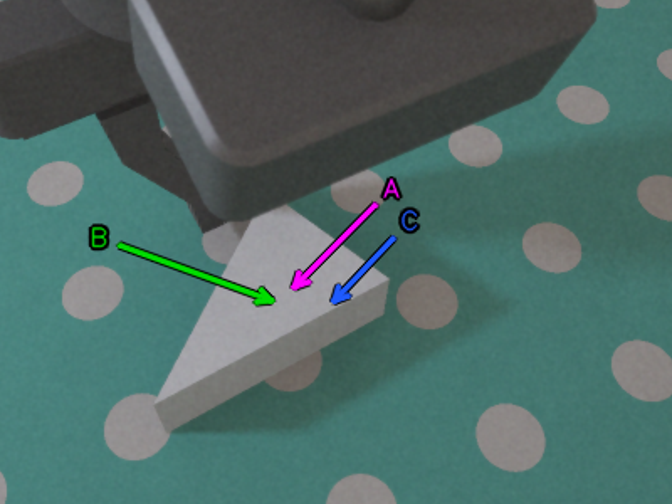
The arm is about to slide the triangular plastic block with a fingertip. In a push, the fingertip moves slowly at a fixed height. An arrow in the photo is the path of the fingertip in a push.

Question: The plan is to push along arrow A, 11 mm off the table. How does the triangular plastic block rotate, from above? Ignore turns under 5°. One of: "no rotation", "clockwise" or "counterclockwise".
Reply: no rotation
